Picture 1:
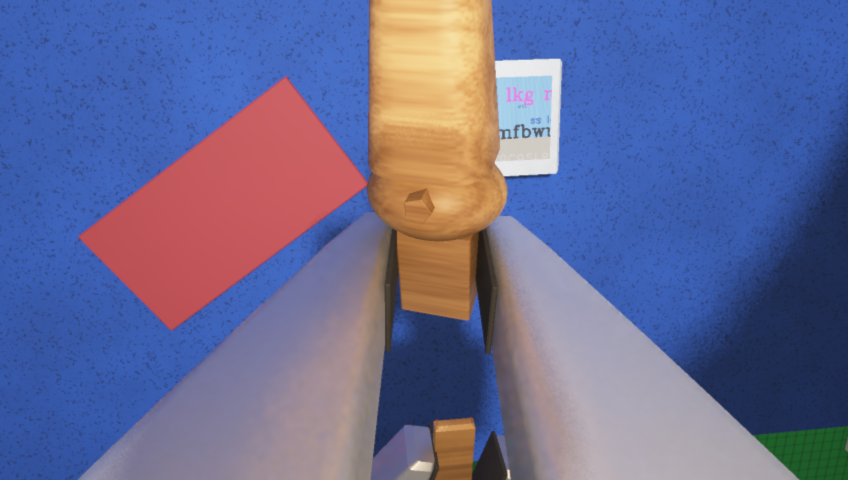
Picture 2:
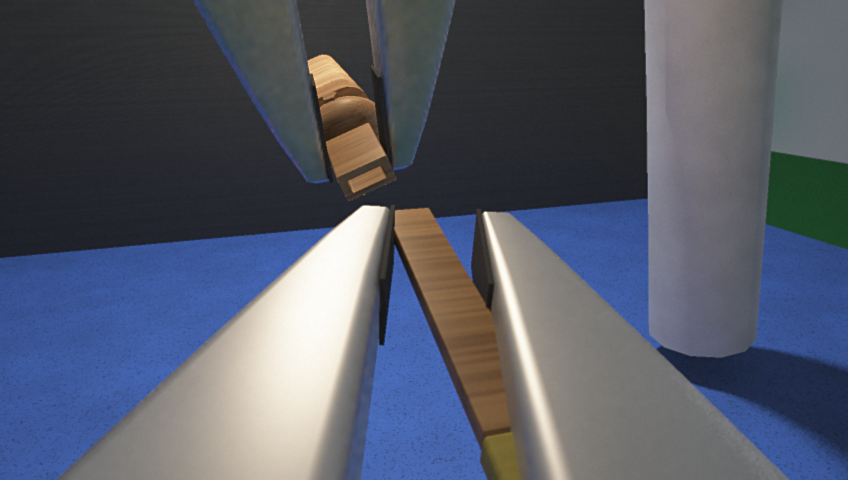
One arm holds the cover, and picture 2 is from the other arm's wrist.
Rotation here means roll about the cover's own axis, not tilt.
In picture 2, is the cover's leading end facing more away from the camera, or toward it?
toward

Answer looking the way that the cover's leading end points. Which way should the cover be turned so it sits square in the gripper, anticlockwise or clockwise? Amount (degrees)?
anticlockwise, 15°
